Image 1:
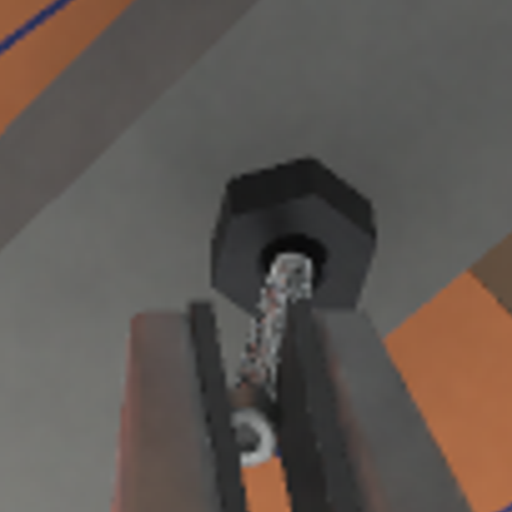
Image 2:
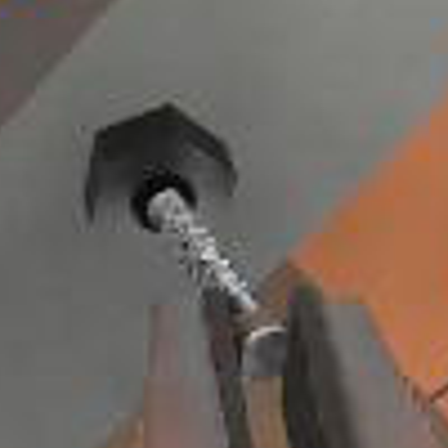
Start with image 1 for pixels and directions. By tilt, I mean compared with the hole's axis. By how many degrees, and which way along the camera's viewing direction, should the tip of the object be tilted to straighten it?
3° toward the camera
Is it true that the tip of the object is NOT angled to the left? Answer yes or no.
yes
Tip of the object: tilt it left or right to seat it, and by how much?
Left by 11°
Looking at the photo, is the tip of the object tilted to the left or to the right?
To the right.
